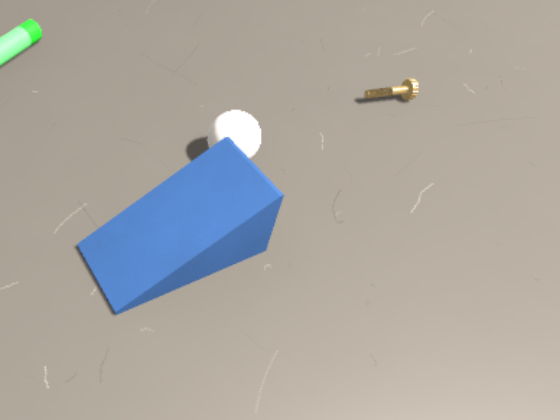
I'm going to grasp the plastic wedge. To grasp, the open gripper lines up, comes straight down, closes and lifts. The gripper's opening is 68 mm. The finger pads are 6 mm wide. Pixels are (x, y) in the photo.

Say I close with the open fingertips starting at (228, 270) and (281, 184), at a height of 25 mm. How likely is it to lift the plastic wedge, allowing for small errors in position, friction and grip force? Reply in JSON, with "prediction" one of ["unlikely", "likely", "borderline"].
{"prediction": "unlikely"}
